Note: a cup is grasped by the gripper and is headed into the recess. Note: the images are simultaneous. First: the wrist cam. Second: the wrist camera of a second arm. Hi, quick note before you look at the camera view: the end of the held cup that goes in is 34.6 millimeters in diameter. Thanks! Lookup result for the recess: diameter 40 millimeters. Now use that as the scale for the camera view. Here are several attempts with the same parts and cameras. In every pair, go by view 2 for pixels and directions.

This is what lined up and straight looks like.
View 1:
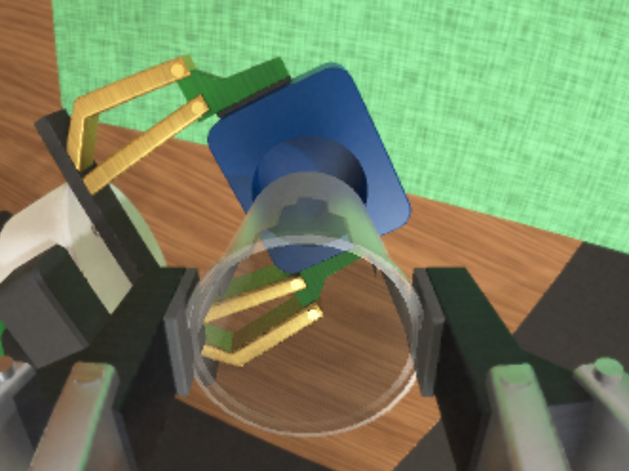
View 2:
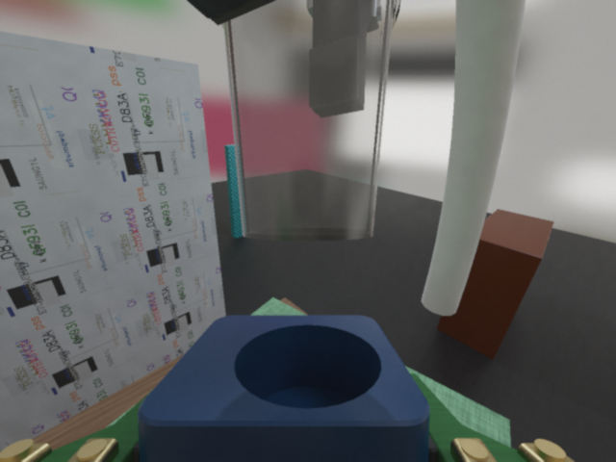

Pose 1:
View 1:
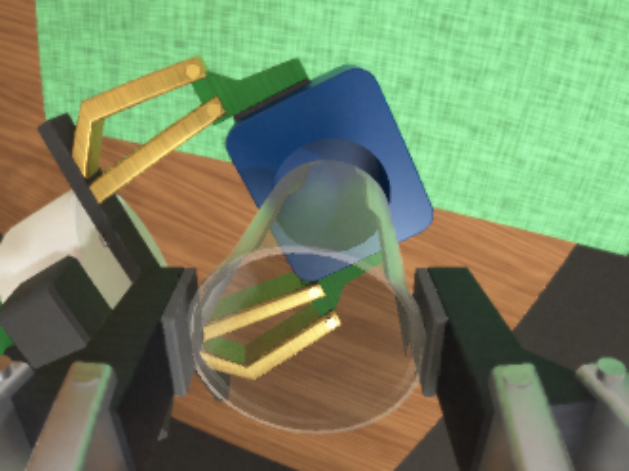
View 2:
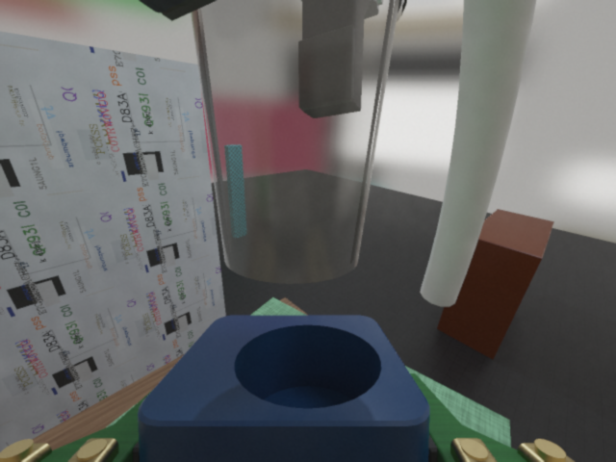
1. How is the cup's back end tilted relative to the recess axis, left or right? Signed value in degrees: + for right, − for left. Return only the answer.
1

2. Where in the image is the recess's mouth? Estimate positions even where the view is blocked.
(307,355)

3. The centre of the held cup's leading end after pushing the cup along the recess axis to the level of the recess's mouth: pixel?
(292,358)

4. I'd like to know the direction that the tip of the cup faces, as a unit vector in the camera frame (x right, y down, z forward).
[-0.03, 0.97, 0.24]

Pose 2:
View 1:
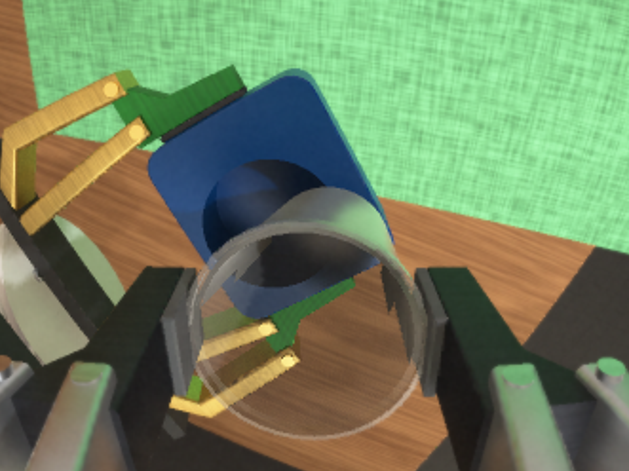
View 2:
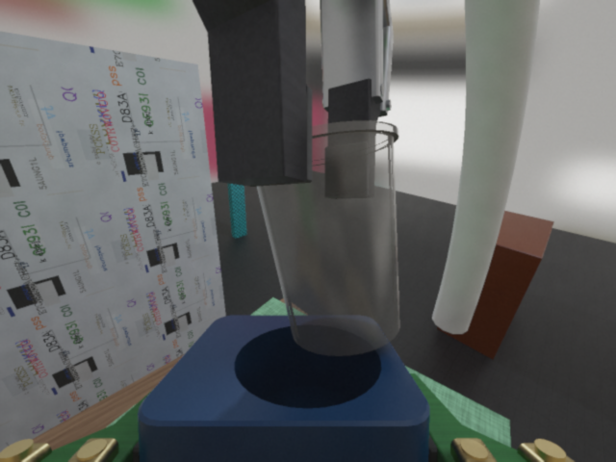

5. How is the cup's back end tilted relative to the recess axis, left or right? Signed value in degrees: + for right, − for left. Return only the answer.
-8

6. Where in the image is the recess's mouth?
(307,355)

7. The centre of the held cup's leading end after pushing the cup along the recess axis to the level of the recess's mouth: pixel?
(344,334)

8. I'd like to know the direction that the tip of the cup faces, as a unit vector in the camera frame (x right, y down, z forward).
[0.14, 0.98, 0.10]

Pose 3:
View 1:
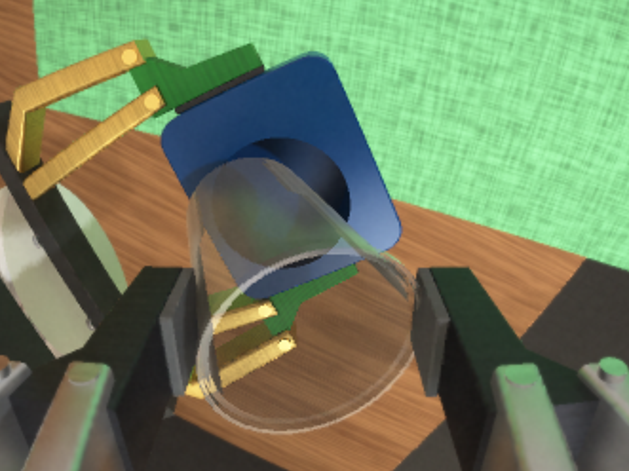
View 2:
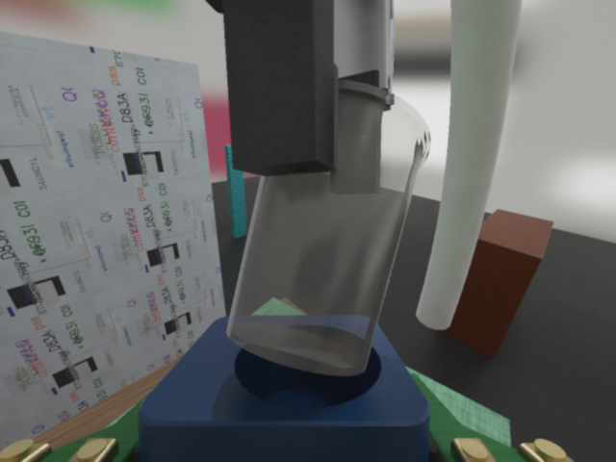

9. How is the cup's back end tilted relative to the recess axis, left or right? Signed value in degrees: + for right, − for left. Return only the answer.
14

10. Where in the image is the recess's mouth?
(307,355)

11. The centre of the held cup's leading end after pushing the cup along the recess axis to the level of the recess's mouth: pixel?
(296,372)

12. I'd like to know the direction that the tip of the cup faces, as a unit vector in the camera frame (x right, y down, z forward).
[-0.24, 0.95, -0.19]

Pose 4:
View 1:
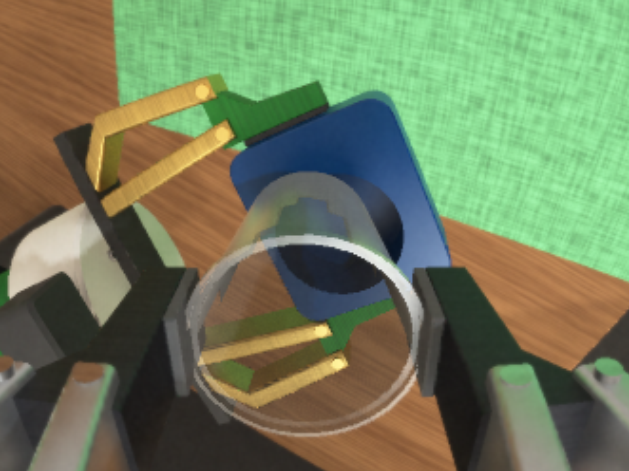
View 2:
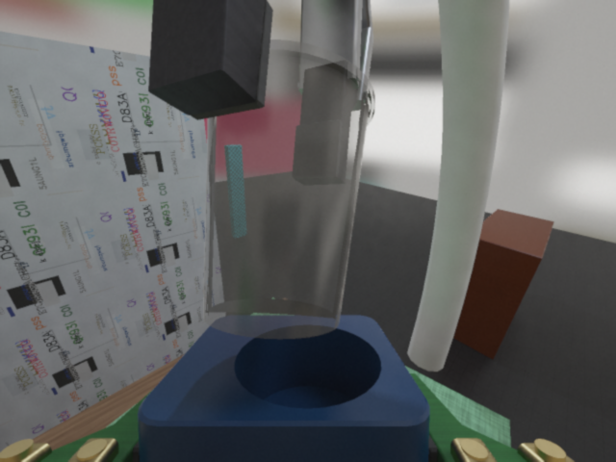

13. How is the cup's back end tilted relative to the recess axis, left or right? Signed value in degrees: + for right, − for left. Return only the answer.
5

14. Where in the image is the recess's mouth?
(307,355)

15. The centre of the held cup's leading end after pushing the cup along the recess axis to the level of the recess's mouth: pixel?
(273,363)

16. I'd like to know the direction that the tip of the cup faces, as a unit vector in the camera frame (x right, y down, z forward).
[-0.08, 0.99, -0.07]

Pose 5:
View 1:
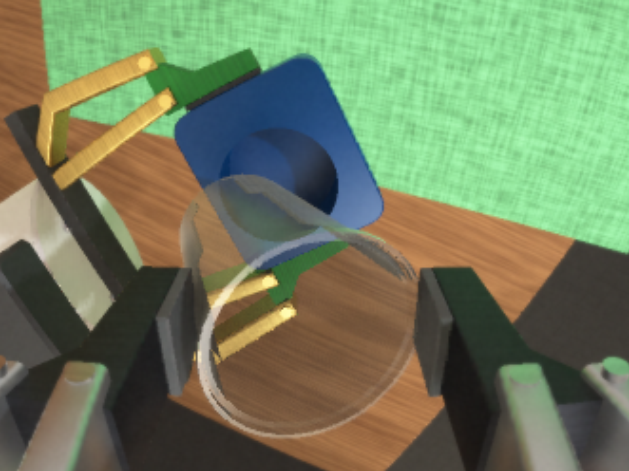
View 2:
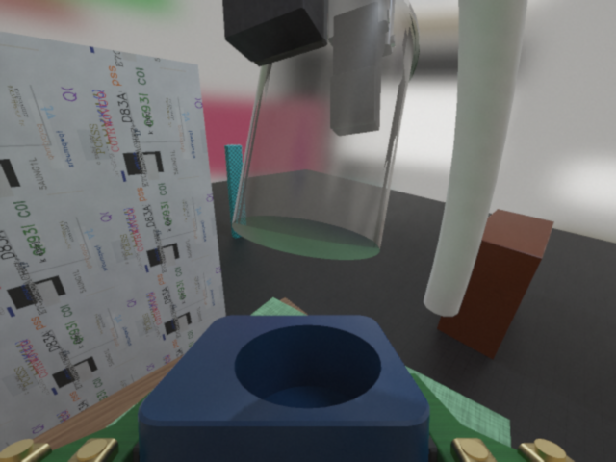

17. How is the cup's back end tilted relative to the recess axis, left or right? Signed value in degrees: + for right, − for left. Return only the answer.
10

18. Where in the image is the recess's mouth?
(307,355)

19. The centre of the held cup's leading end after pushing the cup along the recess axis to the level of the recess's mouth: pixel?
(305,374)

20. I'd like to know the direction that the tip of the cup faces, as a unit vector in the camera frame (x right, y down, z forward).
[-0.17, 0.95, -0.28]
